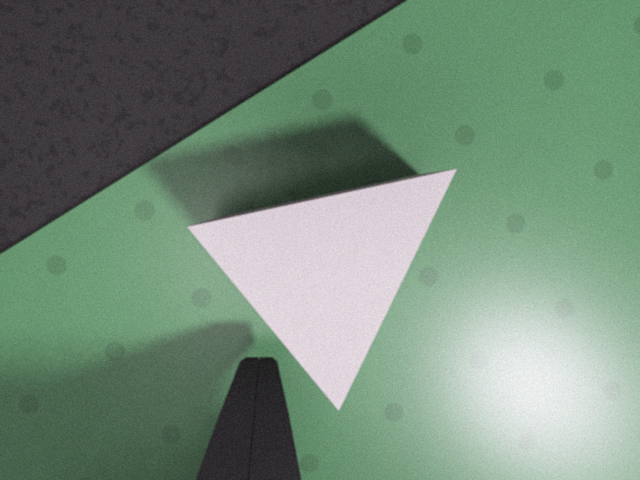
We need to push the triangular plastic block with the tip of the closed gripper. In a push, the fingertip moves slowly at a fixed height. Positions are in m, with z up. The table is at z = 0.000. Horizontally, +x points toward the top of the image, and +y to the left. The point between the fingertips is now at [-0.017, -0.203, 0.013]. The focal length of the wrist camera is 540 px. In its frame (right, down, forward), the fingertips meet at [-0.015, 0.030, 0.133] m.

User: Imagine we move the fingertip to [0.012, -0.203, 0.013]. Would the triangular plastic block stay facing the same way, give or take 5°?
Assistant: No.

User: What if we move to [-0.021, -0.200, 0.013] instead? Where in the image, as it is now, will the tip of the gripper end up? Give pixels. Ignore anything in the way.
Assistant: [246, 375]
